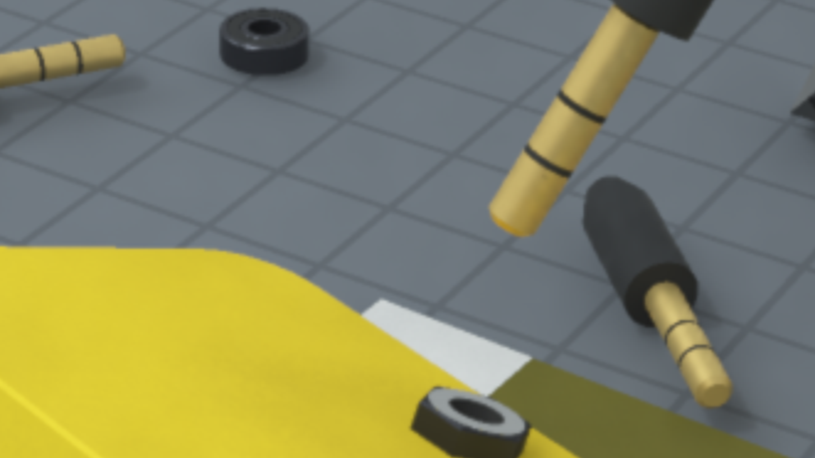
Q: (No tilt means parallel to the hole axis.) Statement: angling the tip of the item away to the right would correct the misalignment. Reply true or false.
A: true
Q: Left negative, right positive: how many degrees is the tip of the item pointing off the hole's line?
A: -12.2°
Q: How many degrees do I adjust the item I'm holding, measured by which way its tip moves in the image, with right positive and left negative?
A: 12.2°
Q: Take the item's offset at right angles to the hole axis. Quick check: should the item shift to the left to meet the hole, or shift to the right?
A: It should shift to the right.
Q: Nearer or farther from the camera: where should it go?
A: nearer
